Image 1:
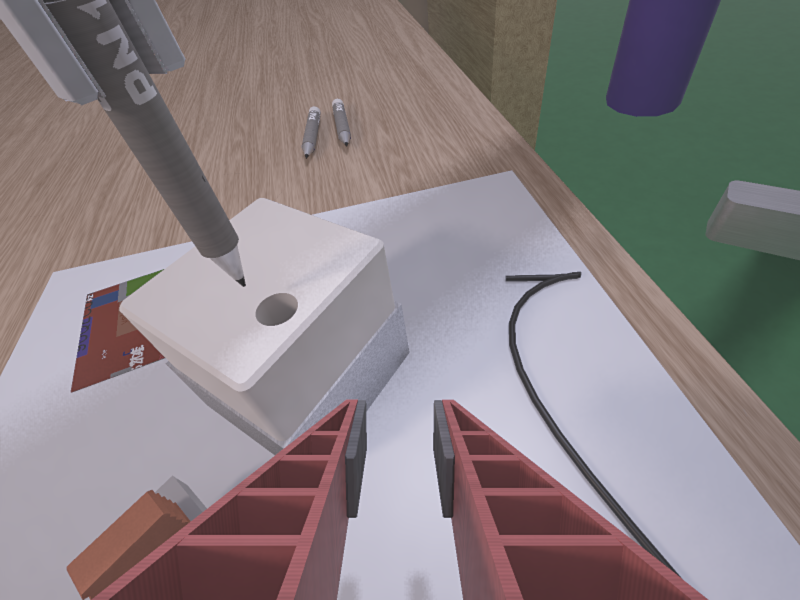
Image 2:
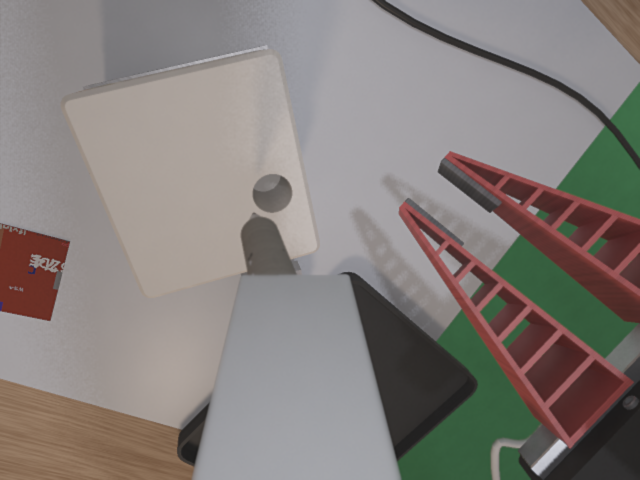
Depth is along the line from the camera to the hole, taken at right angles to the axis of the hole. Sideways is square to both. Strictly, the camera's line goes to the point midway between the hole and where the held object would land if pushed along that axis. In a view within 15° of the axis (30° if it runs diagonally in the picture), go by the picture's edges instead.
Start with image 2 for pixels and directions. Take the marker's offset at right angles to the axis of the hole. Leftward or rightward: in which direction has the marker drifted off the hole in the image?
Leftward
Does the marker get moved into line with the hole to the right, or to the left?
right
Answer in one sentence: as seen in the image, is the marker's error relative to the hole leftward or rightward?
Its error is leftward.
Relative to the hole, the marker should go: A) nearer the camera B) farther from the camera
A
